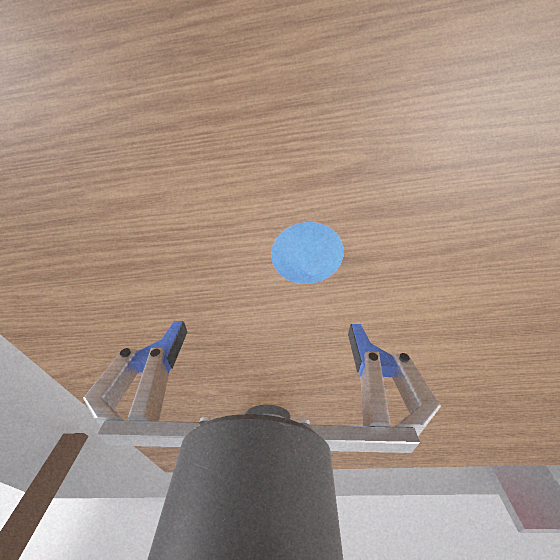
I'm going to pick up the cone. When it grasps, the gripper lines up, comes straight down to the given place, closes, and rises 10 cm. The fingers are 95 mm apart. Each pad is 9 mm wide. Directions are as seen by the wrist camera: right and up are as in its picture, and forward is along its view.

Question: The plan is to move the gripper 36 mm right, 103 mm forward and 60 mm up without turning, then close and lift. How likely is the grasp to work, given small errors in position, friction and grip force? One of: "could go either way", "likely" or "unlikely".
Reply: unlikely

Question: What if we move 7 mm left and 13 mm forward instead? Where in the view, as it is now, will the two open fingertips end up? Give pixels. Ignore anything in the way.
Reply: (182, 322) and (332, 325)

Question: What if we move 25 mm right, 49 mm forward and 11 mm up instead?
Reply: (241, 301) and (364, 303)

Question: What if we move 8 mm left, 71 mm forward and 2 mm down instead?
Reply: (207, 313) and (317, 315)

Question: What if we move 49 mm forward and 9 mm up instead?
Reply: (209, 303) and (331, 304)
